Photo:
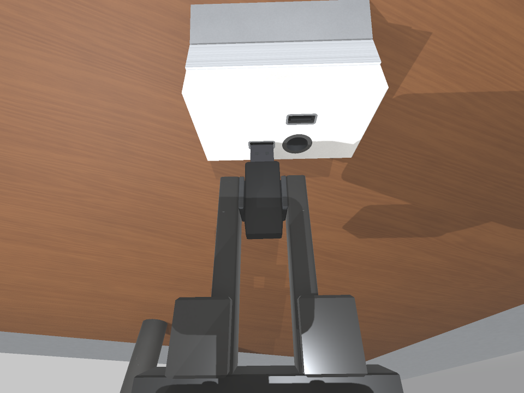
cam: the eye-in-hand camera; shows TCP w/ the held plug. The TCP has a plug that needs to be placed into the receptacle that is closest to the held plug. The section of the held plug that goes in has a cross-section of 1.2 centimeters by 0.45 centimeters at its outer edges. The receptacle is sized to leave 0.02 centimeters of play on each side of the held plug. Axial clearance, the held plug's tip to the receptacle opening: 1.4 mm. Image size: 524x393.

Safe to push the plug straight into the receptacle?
Yes. It's lined up and straight, so slide it straight in.
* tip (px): (261, 147)
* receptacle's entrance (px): (261, 145)
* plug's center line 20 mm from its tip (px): (262, 179)
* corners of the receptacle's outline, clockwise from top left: (249, 142), (273, 141), (273, 147), (250, 148)
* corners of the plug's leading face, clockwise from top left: (250, 144), (273, 144), (273, 149), (250, 150)
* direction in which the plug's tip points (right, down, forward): [-0.02, -0.89, 0.45]
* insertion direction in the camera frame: [-0.01, -0.89, 0.45]
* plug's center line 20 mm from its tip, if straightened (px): (262, 179)
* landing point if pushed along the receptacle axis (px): (261, 145)
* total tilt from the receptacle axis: 0°
